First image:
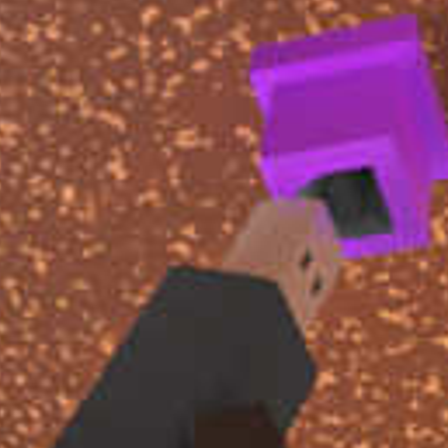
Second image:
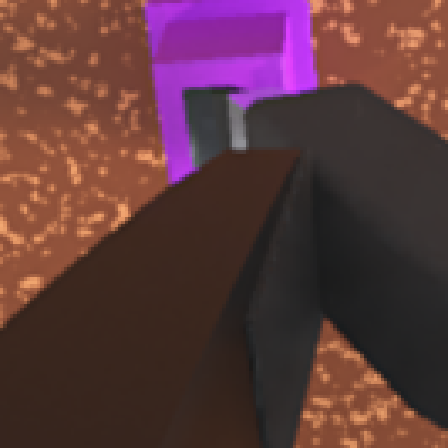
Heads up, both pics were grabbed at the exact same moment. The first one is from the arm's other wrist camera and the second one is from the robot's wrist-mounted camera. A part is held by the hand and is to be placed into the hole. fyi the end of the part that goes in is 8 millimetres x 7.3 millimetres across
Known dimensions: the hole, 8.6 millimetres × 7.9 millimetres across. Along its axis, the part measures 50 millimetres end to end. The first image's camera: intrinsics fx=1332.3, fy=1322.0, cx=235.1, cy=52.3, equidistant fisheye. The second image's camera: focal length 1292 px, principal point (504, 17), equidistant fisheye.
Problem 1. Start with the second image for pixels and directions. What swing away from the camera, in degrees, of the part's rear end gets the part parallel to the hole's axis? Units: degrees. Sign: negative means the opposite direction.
+9
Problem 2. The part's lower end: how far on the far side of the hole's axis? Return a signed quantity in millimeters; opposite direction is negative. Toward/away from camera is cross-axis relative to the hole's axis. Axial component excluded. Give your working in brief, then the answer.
The second image: tip at (266, 126), hole at (226, 125)
The first image: tip at (302, 224), hole at (344, 206)
Let g be the gap along the axis, d the offset away from the second image's camera, and s the offset to the right in the second image
s ≈ 4.0 mm
In the second image it looks -0.5 mm out along the axis: 0.41 g + 0.91 d - 0.03 s = -0.5
In the first image it looks 2.2 mm out along the axis: 0.64 g - 0.76 d + 0.11 s = 2.2
Solving: g = 1.5 mm, d = -1.1 mm
Answer: -1.1
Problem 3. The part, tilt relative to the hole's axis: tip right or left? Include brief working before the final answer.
Tip at (266, 126)
30 mm back along its center line: (392, 235)
If it were straight, that would be at (254, 285)
The difference has a component of 131.5 px right
At about 13.11 px/mm, that's 131.5 / 13.11 = 10.0 mm
Its rear end leans asin(10.0 / 30) = 19° that way, so its tip points left
Answer: left
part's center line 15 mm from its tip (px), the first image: (232, 344)
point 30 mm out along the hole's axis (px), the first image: (316, 446)
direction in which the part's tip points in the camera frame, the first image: [0.44, -0.64, 0.63]
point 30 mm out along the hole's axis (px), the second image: (203, 280)
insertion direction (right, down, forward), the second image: [-0.14, -0.33, 0.94]
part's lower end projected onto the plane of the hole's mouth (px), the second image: (267, 120)
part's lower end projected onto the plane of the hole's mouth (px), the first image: (304, 214)
